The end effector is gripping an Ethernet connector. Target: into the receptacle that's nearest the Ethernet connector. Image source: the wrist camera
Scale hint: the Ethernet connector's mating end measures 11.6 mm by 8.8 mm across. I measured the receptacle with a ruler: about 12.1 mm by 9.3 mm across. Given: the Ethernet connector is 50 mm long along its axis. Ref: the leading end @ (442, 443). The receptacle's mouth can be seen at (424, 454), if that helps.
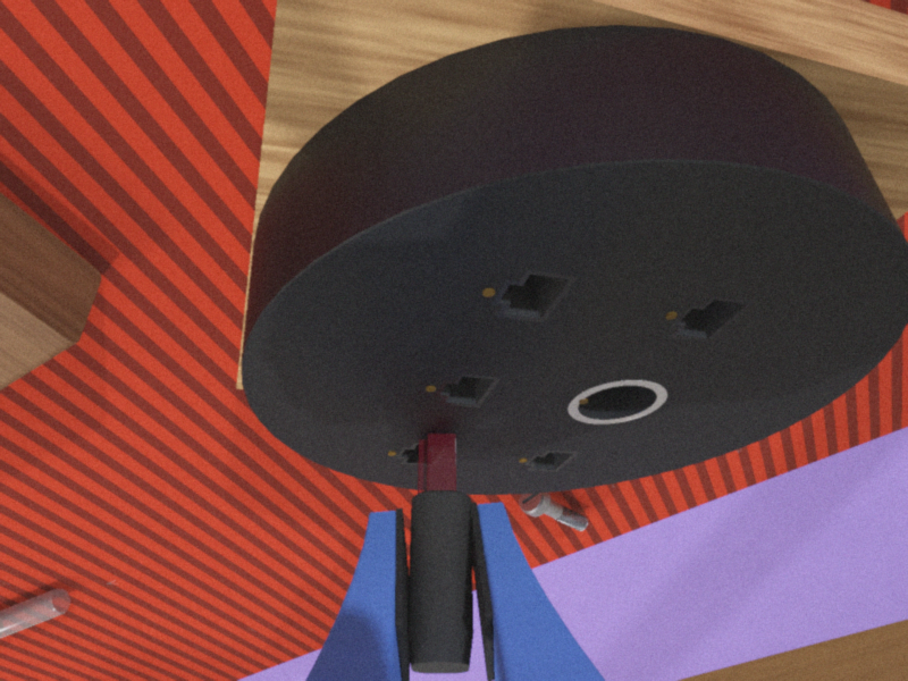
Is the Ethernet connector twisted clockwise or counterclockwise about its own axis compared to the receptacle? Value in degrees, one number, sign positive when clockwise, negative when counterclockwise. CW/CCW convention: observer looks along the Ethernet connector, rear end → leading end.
-18
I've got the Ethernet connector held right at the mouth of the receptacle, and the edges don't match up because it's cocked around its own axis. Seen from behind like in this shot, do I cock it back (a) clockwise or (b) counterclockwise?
a
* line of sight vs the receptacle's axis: 68°
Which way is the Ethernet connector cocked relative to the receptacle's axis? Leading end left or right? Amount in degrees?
right, 4°
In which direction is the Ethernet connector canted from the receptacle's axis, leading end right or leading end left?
right
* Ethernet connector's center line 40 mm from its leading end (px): (440, 617)
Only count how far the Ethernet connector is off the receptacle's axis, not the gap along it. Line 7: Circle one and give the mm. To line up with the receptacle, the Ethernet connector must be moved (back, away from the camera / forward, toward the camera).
Back, away from the camera, 7.8 mm
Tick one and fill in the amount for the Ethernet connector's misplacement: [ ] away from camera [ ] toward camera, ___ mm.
Toward camera, 7.8 mm
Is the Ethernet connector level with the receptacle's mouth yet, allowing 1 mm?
yes
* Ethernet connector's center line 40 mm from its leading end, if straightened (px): (453, 618)
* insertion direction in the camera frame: [-0.07, -0.85, 0.52]
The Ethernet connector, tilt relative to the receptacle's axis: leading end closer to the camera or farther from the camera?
farther
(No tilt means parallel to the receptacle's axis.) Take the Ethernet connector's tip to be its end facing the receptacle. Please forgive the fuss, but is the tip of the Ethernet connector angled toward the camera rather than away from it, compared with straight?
No
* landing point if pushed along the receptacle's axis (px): (442, 441)
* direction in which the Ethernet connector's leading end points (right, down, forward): [0.00, -0.83, 0.55]
